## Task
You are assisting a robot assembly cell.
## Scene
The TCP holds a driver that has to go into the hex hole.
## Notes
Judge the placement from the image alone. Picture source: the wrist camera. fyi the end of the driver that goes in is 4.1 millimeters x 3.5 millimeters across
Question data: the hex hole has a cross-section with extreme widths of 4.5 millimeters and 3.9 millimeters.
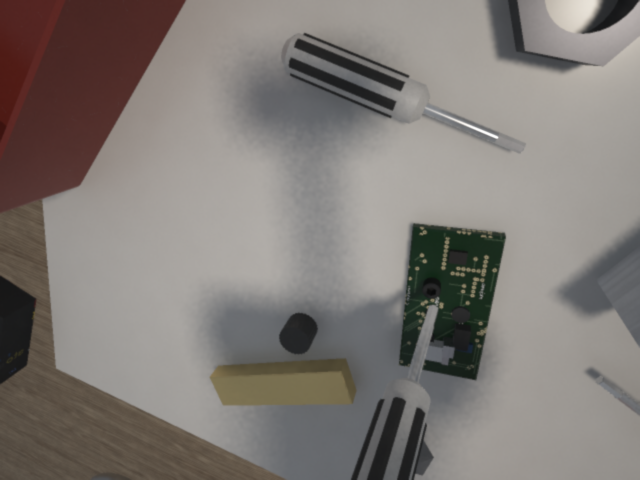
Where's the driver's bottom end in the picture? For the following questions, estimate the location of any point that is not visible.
[433, 308]
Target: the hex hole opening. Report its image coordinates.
[431, 291]
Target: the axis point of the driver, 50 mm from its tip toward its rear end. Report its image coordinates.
[400, 420]
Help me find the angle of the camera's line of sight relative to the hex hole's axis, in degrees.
30°
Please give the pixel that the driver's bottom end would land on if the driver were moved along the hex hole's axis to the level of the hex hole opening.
[435, 292]
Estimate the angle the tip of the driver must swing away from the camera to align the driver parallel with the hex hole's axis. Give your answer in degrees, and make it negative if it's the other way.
13
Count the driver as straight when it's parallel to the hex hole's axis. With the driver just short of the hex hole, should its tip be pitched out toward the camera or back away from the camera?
Back away from the camera
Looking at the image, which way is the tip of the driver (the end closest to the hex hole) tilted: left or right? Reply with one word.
right
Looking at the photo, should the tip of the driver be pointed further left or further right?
It should be pointed further left.
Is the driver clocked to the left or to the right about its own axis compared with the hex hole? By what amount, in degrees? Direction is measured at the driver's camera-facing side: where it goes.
Unclear from this view: probably between 12° left and 16° right. I'd look again from closer, or from another side.
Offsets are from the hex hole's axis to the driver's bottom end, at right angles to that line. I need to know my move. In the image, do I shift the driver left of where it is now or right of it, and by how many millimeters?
Left of it, 1.5 mm
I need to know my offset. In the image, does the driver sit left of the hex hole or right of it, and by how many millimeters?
Right of it, 1.5 mm
